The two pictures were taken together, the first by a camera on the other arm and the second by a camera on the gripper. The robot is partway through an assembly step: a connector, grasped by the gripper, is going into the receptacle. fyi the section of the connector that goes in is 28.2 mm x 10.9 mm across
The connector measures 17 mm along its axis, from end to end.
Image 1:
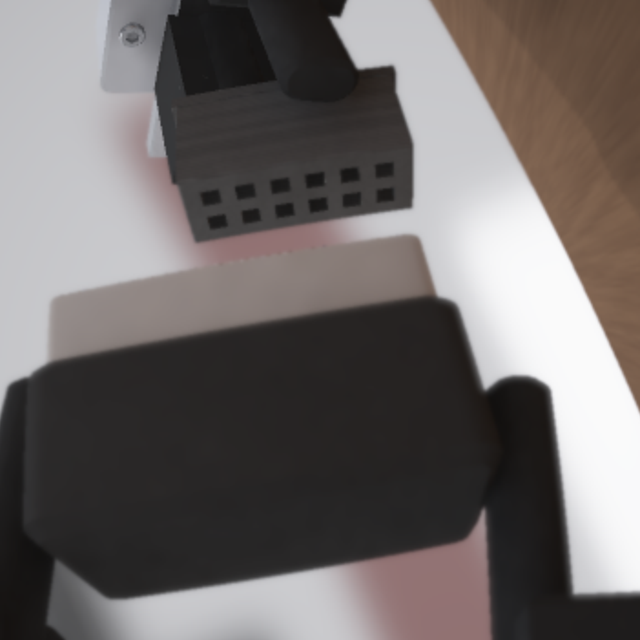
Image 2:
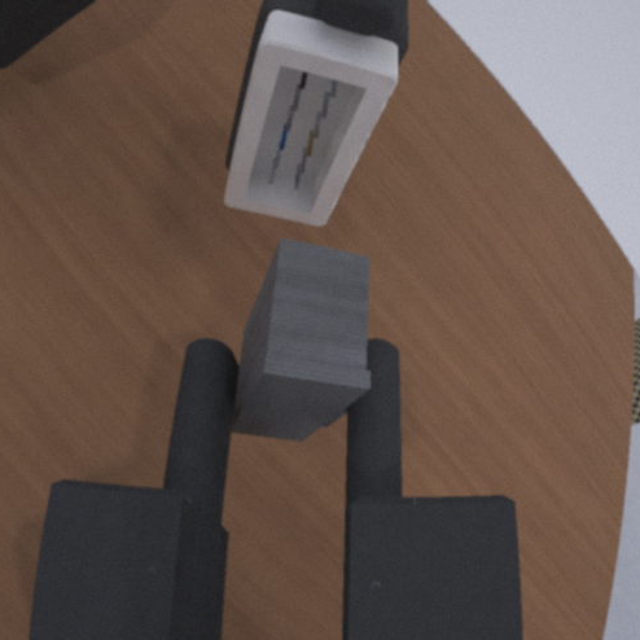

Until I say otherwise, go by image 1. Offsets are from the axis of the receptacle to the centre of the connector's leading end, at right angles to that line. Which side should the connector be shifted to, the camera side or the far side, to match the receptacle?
The camera side, 4 mm.
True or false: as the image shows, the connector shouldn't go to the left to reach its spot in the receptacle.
False
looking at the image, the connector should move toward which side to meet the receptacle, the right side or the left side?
the left side
